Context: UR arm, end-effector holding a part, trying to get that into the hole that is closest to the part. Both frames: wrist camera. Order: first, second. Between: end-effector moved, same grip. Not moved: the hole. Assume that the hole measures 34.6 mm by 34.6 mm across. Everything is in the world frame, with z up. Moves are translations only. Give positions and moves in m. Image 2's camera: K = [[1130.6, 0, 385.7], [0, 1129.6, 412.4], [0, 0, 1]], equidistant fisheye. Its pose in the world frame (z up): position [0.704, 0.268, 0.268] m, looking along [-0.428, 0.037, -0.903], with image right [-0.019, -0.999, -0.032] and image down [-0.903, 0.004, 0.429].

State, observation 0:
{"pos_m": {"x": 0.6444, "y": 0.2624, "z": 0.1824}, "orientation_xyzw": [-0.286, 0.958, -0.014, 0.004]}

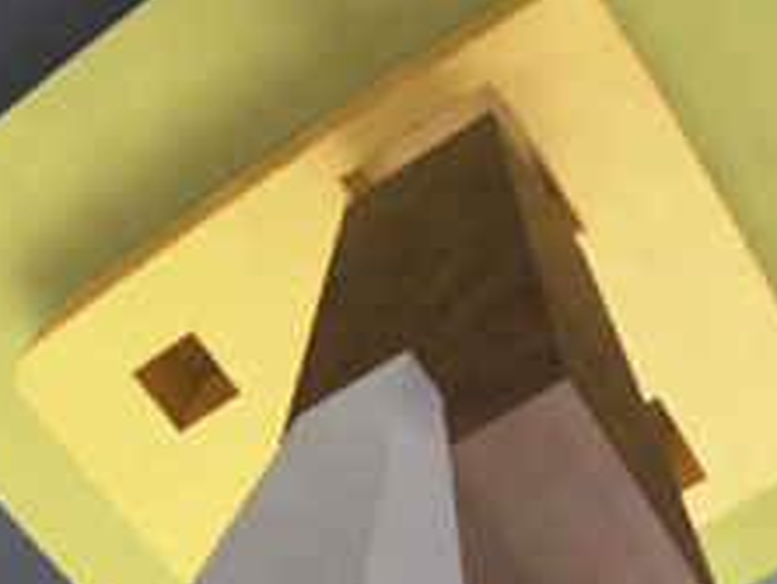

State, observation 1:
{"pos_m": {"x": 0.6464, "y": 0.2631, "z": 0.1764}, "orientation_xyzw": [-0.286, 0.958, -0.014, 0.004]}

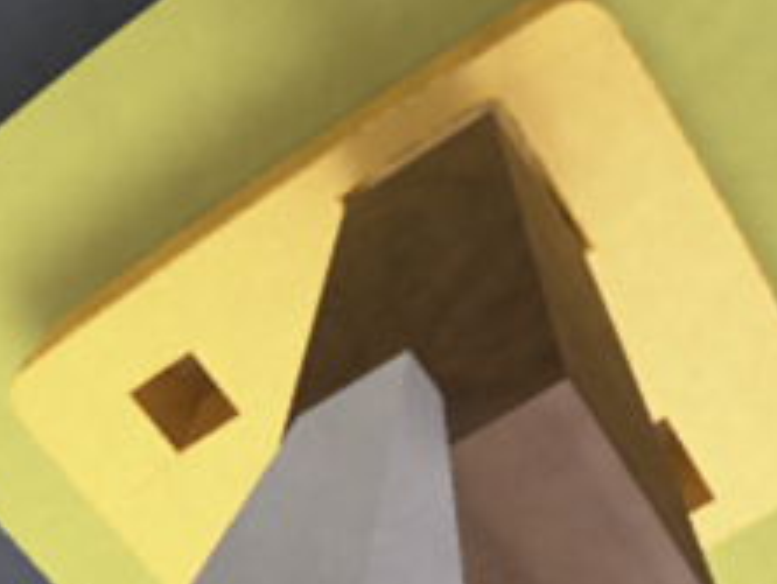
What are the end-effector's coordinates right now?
{"x": 0.6464, "y": 0.2631, "z": 0.1764}
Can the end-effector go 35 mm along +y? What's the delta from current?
{"x": 0.0000, "y": 0.0350, "z": 0.0000}
